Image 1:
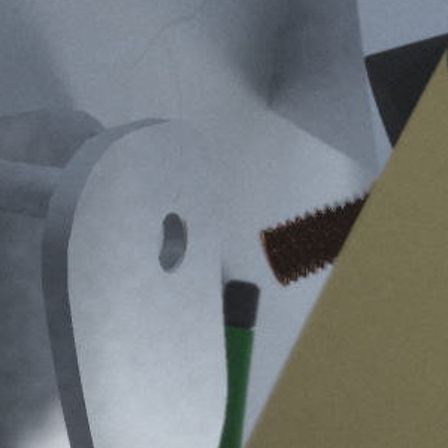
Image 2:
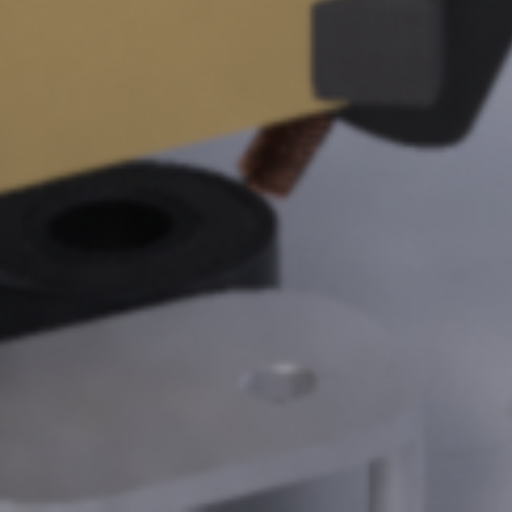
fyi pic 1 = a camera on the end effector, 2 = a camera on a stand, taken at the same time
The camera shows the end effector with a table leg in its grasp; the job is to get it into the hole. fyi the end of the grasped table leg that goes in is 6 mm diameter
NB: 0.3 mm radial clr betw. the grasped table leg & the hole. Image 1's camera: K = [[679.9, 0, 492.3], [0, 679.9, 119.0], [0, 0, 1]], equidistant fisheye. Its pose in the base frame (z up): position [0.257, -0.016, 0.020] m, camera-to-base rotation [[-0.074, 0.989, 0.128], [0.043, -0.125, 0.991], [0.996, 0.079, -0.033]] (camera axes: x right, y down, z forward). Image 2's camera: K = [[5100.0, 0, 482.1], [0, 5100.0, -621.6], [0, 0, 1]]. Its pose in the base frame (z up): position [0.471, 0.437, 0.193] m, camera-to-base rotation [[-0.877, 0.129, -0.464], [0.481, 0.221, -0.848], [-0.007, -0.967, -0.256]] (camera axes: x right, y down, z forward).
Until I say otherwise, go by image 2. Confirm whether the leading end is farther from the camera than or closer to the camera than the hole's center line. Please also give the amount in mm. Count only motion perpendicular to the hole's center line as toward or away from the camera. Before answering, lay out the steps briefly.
Image 2: leading end at (263, 179), hole at (279, 382)
Image 1: leading end at (271, 259), hole at (173, 241)
Let g be the gap along the axis, d the offset away from image 2's camera, and s the offset to the right in image 2
s ≈ -1.1 mm
In image 2 it looks 18.6 mm out along the axis: 0.9 g + 0.44 d = 18.6
In image 1 it looks 9.3 mm out along the axis: 0.89 g - 0.46 d + 0.04 s = 9.3
Solving: g = 15.7 mm, d = 10.1 mm
Final answer: 10.1 mm farther
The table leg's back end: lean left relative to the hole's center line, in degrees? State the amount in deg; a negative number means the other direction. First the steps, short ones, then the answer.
Leading end at (263, 179)
10 mm back along its center line: (315, 95)
If it were straight, that would be at (261, 79)
The difference has a component of 54.0 px right
At about 10.8 px/mm, that's 54.0 / 10.8 = 5.0 mm
Its back end leans asin(5.0 / 10) = 30° that way, so its leading end points left
Final answer: -30
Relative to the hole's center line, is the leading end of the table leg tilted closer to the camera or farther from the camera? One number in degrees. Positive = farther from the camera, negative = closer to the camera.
6
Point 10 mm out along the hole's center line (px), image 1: (252, 253)
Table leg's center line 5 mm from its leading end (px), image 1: (320, 238)
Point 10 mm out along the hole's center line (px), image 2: (277, 282)
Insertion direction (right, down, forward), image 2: [0.01, 0.97, 0.26]
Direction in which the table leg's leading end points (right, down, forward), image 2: [-0.50, 0.82, 0.28]
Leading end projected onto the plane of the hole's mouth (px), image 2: (266, 335)
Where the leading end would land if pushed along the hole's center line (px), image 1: (127, 236)
